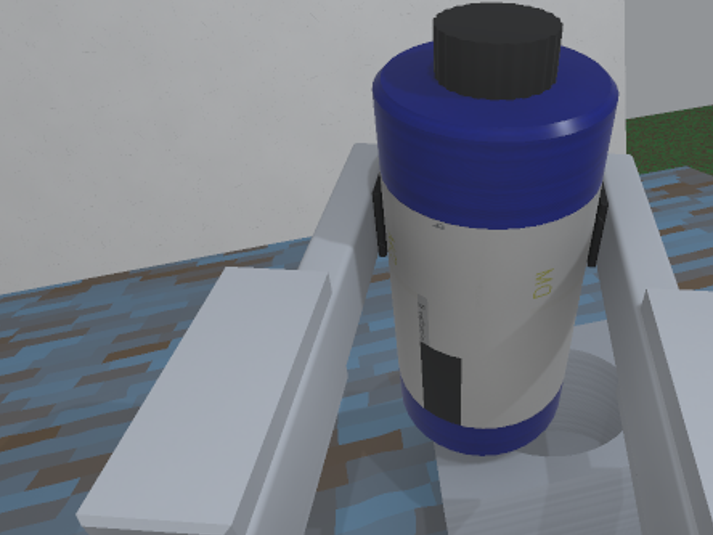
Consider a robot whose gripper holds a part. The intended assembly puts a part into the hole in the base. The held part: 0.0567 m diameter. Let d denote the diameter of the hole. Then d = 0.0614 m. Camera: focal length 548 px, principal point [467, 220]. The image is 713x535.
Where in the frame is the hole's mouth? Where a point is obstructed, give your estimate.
[549, 394]
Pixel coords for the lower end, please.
[480, 384]
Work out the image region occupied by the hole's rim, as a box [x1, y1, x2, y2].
[468, 347, 634, 456]
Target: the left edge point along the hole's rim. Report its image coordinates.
[468, 401]
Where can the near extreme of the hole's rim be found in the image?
[561, 456]
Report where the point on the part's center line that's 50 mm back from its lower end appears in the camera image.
[485, 284]
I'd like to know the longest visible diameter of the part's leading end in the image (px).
147 px
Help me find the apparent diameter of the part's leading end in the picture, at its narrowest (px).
124 px
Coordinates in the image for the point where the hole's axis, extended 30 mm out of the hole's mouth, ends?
[544, 325]
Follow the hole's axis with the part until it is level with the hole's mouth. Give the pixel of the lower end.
[484, 411]
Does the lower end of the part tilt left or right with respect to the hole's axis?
Left
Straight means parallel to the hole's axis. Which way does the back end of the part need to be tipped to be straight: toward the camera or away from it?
The back end needs to be tipped away from the camera.
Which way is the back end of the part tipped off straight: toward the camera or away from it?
The back end is tipped toward the camera.
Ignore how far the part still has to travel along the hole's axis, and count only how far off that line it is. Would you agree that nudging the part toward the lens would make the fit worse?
Yes
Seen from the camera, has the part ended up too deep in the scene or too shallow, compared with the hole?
Too shallow
